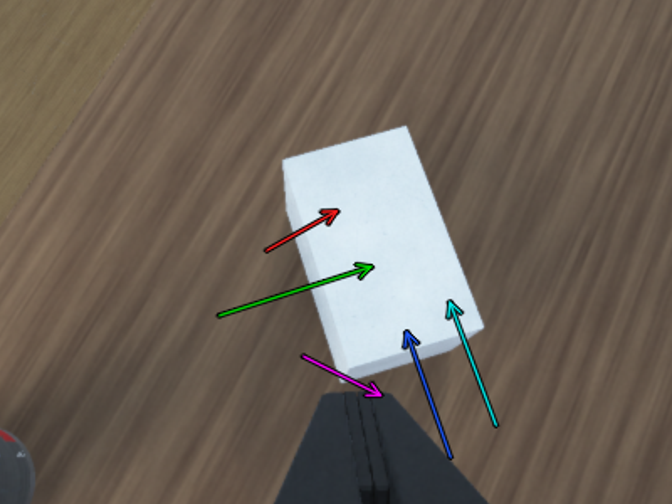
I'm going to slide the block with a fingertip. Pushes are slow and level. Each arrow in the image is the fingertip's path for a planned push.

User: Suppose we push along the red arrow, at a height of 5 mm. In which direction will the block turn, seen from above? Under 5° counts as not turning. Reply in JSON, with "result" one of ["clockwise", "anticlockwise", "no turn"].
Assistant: {"result": "clockwise"}
